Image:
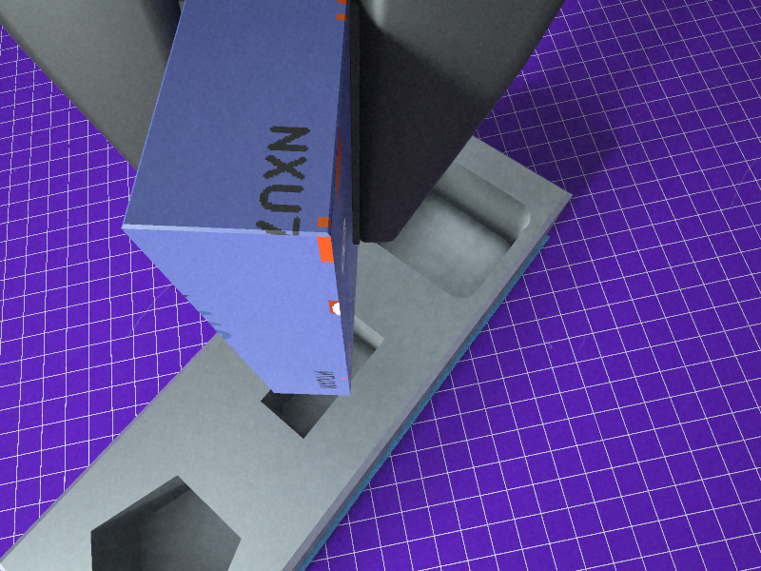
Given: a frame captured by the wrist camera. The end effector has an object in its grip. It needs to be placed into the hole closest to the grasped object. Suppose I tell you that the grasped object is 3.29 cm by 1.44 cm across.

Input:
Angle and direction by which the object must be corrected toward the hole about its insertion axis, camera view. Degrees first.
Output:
36.9° clockwise

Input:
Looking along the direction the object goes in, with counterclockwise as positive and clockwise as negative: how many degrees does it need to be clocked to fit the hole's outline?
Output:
-36.9°

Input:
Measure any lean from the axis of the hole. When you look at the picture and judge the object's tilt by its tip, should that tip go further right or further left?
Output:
The tip should go further right.

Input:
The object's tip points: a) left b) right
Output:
a

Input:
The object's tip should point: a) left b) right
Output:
b

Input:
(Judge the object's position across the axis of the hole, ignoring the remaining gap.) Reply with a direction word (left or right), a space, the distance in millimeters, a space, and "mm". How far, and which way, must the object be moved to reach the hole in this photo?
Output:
left 3 mm

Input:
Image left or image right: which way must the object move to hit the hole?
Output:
Image left

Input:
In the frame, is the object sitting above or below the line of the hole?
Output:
Above
